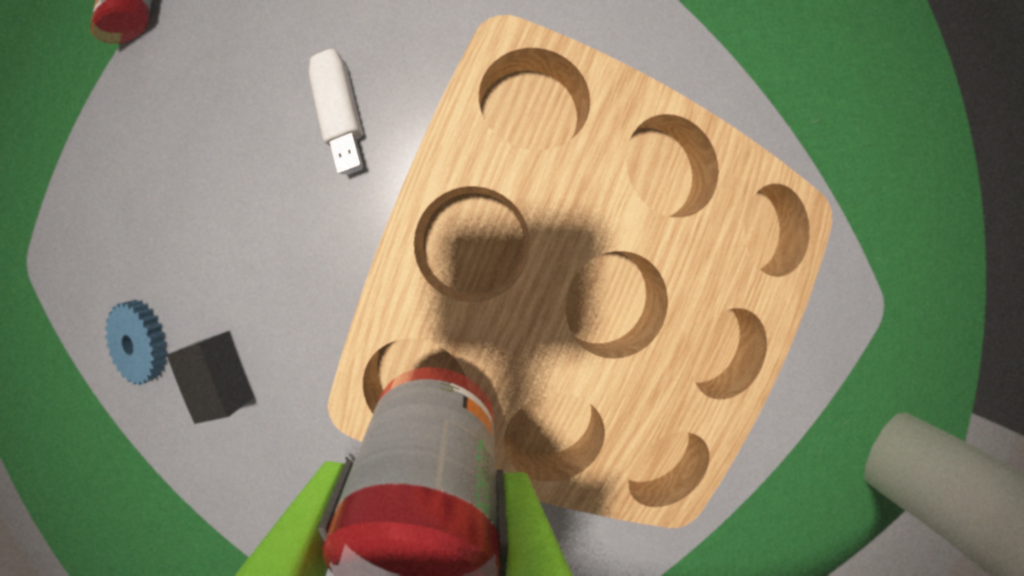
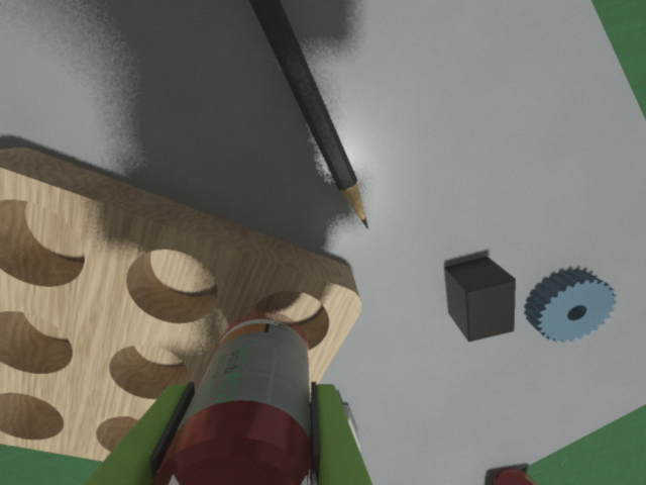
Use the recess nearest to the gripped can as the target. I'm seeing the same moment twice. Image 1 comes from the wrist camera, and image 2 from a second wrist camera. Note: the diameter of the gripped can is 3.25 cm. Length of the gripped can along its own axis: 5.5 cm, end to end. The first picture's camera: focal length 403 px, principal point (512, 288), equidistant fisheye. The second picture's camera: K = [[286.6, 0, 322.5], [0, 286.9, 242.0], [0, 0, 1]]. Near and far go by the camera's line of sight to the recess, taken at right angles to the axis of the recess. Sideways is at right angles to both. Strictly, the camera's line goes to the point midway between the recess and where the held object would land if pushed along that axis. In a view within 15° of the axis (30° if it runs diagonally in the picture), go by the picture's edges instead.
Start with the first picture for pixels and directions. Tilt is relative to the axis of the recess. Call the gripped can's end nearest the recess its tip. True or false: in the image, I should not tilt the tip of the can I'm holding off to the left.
True
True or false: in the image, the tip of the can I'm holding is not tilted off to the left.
False
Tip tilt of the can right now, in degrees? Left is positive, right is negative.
+3°
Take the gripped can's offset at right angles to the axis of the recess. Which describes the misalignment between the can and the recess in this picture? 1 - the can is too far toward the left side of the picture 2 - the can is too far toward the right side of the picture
2
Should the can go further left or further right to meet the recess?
left
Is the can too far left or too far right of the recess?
right
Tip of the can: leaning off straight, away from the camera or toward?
Toward
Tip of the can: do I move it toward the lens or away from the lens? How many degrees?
Away from the lens, 10°
